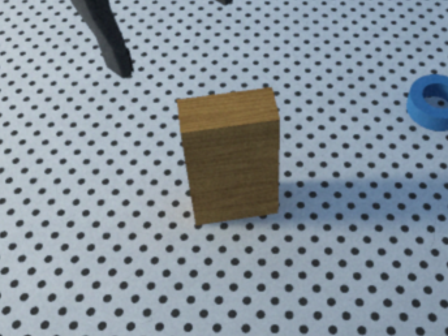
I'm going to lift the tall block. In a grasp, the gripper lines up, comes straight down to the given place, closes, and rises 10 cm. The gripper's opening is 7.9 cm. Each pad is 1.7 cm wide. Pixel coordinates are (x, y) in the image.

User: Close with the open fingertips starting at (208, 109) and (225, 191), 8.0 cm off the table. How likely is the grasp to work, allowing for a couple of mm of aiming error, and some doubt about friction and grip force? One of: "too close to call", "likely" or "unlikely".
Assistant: likely
